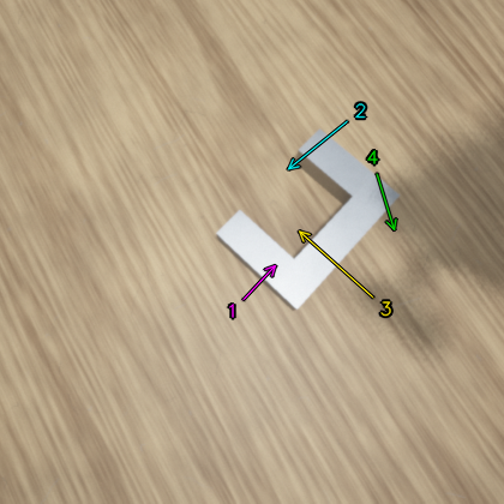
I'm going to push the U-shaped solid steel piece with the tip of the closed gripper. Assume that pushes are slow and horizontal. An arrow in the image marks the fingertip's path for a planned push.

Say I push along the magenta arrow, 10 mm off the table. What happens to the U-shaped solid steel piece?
It slides along with almost no turn.
